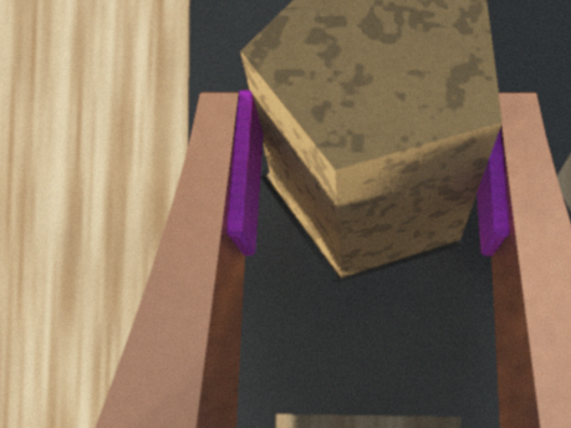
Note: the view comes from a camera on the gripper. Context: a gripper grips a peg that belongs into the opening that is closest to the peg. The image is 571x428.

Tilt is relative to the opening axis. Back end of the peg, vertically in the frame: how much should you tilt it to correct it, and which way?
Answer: 32.8°, down

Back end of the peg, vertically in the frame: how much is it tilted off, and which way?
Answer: 32.8°, up

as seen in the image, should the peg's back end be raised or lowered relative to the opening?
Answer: it should be lowered.
